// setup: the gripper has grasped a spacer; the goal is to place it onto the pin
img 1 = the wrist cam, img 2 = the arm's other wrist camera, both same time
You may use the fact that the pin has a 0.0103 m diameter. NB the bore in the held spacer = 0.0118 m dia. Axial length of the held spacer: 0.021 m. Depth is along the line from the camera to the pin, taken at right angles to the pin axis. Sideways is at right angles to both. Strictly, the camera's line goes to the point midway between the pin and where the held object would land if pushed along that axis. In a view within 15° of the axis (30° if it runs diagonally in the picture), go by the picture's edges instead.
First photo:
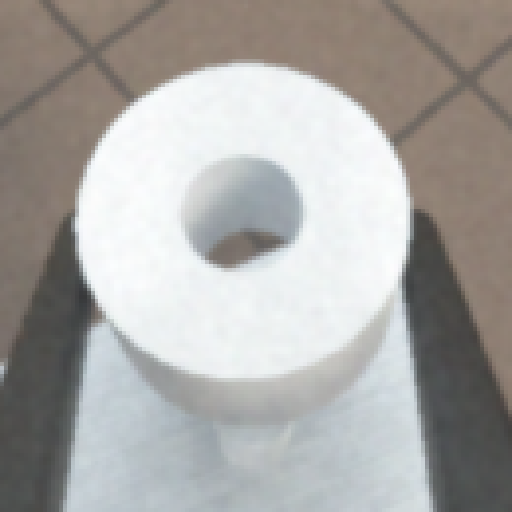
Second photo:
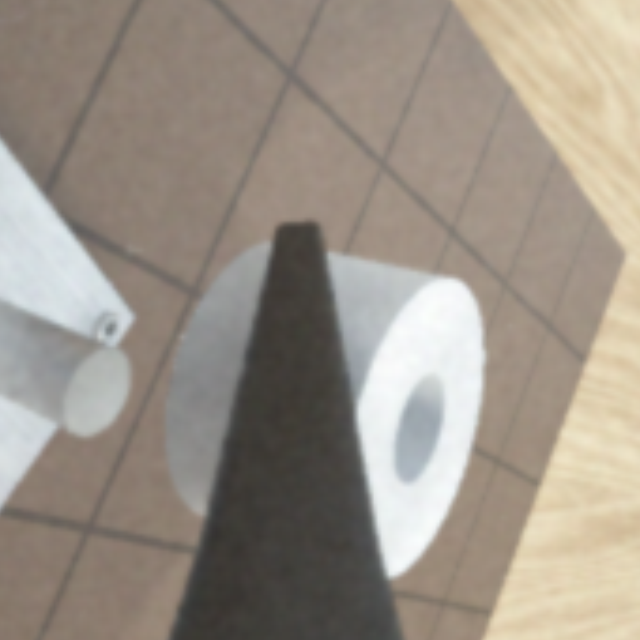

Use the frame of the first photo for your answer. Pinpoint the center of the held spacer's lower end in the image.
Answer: [251, 281]

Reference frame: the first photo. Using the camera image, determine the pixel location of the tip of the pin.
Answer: [253, 397]

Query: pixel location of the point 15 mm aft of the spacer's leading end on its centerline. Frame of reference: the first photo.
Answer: [245, 233]

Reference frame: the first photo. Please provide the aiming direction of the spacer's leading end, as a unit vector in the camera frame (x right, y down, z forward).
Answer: [0.04, 0.48, 0.88]

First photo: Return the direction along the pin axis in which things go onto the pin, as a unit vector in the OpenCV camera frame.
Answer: [0.00, 0.41, 0.91]

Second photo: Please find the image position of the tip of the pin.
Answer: [98, 391]

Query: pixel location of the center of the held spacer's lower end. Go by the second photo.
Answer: [250, 378]

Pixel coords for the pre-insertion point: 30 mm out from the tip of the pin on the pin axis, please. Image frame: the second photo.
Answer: [317, 493]

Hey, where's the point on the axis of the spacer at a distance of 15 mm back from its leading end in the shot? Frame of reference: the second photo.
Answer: [369, 413]

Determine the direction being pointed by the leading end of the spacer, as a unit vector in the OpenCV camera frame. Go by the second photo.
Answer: [-0.85, -0.16, 0.50]

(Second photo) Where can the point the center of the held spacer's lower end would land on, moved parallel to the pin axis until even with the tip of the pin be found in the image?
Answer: [159, 340]

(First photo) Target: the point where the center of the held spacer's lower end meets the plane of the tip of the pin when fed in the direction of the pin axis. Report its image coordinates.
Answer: [251, 308]

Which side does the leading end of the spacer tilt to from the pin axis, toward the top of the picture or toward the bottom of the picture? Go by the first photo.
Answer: down

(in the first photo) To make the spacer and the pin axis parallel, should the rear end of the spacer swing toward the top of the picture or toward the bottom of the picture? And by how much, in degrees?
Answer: 5° down

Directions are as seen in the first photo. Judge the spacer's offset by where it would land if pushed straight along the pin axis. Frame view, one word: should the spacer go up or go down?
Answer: down

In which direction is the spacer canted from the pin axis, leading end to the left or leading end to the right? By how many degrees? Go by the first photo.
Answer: 3° right

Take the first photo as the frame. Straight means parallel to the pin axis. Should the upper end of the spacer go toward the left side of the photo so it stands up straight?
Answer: No

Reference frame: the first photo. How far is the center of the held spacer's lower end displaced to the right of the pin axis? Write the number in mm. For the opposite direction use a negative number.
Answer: -0.2

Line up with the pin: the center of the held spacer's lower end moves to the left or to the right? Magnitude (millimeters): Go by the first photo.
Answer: 0.2 mm right
